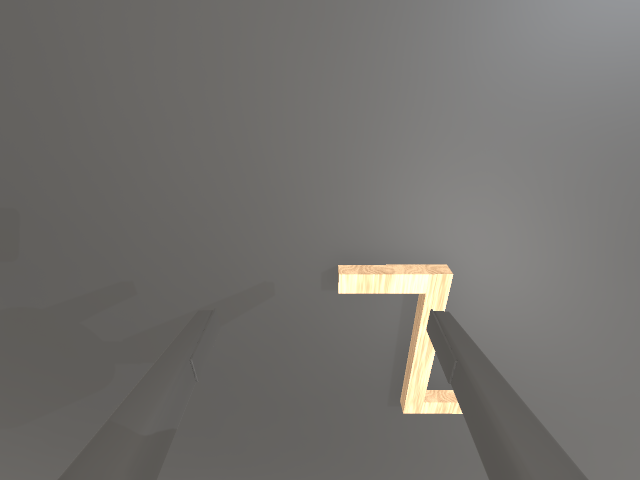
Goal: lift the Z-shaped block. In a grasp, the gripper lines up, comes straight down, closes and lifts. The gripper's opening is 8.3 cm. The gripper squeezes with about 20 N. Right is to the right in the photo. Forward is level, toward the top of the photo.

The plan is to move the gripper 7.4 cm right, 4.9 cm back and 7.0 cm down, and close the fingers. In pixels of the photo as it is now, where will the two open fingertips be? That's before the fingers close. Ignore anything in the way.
[370, 302] and [493, 303]

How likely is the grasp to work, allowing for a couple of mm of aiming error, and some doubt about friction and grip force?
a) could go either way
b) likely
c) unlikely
b

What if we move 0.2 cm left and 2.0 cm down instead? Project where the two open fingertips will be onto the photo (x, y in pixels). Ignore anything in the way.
[228, 288] and [410, 288]

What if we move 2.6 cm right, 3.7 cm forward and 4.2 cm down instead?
[289, 196] and [469, 196]
